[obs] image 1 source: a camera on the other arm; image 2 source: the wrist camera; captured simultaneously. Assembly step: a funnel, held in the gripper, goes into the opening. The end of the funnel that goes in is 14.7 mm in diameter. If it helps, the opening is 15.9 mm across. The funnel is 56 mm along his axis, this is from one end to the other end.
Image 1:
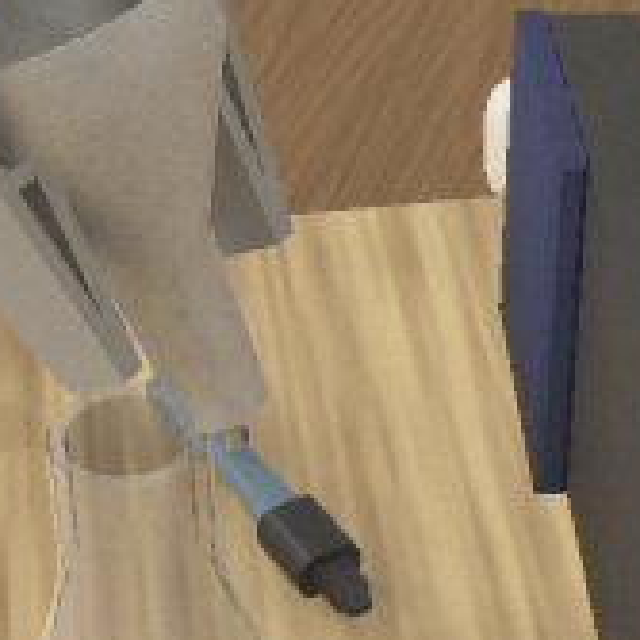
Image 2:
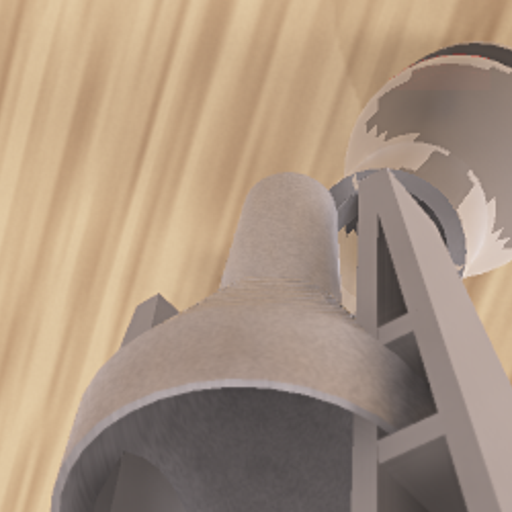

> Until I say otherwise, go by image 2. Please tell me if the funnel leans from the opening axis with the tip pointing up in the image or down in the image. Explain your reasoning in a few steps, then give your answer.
Tip at (289, 212)
50 mm back along its center line: (258, 492)
If it were straight, that would be at (126, 344)
The difference has a component of 147.9 px down in the image
At about 10.12 px/mm, that's 147.9 / 10.12 = 14.6 mm
Its back end leans asin(14.6 / 50) = 17° that way, so its tip points up in the image
=> Up
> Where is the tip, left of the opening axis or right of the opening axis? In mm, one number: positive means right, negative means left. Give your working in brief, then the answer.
Tip at (289, 212), opening at (385, 248)
Gap along the axis ≈ 3.7 mm
Pushed straight in, it lands at (298, 206)
Its miss has a component of 88.1 px left
Scale that way ≈ 7.62 px/mm
Offset = 88.1 / 7.62 = 11.6 mm
=> -11.6
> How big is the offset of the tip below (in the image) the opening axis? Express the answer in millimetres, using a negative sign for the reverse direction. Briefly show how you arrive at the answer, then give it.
Tip at (289, 212), opening at (385, 248)
Gap along the axis ≈ 3.7 mm
Pushed straight in, it lands at (298, 206)
Its miss has a component of 35.1 px up in the image
Scale that way ≈ 7.58 px/mm
Offset = 35.1 / 7.58 = 4.6 mm
=> -4.6
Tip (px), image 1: (225, 406)
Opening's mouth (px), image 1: (127, 435)
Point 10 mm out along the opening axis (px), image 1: (121, 372)
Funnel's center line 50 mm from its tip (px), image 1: (67, 50)
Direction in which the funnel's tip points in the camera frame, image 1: [0.36, 0.86, 0.37]
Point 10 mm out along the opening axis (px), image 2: (366, 270)
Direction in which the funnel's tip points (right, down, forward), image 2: [0.06, -0.55, 0.83]
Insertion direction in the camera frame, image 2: [0.30, -0.27, 0.91]
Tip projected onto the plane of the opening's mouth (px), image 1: (227, 429)
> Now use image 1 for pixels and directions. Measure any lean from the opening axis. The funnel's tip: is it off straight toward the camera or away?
Toward, by 12°.
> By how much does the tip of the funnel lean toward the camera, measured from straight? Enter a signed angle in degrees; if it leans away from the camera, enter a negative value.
12°
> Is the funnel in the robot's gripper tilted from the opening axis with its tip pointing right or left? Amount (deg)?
Right, 18 degrees
